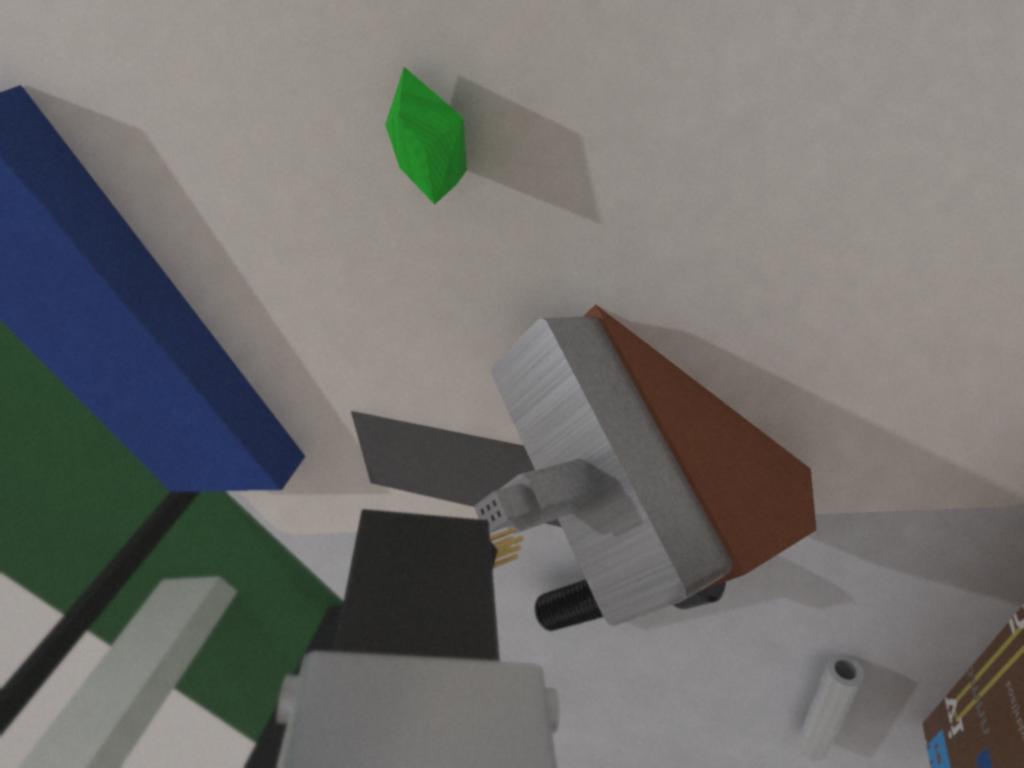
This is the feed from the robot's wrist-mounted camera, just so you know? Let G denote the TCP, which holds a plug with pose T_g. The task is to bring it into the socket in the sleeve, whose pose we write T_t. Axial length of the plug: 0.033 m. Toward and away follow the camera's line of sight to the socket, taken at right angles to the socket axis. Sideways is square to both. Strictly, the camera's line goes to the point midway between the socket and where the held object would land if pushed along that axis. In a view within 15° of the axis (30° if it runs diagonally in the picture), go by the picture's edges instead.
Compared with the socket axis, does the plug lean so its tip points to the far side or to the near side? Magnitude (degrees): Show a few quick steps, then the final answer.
Tip at (516, 542)
10 mm back along its center line: (474, 559)
If it were straight, that would be at (477, 556)
The difference has a component of 3.7 px to the far side
At about 2.99 px/mm, that's 3.7 / 2.99 = 1.2 mm
Its rear end leans asin(1.2 / 10) = 7° that way, so its tip points to the near side
=> 7 degrees to the near side
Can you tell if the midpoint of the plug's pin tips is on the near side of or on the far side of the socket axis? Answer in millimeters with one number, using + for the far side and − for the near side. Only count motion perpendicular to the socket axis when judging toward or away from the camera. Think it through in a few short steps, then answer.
Tip at (516, 542), socket at (490, 512)
Gap along the axis ≈ 3.9 mm
Pushed straight in, it lands at (529, 537)
Its miss has a component of 29.9 px to the near side
Scale that way ≈ 2.92 px/mm
Offset = 29.9 / 2.92 = 10.2 mm
=> -10.2
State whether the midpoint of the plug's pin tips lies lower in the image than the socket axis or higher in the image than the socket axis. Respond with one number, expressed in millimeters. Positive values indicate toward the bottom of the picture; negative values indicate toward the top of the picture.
7.5
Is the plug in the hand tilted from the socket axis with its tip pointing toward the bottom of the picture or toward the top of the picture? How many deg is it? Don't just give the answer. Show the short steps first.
Tip at (516, 542)
10 mm back along its center line: (474, 559)
If it were straight, that would be at (477, 556)
The difference has a component of 1.3 px toward the bottom of the picture
At about 5.38 px/mm, that's 1.3 / 5.38 = 0.2 mm
Its rear end leans asin(0.2 / 10) = 1° that way, so its tip points toward the top of the picture
=> 1 degree up
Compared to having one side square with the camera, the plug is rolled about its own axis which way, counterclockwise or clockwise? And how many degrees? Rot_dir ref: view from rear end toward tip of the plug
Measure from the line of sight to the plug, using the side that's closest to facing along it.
35 degrees counterclockwise
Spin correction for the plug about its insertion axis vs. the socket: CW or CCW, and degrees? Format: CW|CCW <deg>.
CW 29
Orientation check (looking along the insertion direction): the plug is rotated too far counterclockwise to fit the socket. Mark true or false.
True
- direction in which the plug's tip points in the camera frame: [0.81, -0.17, 0.56]
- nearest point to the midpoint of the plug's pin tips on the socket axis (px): (476, 517)
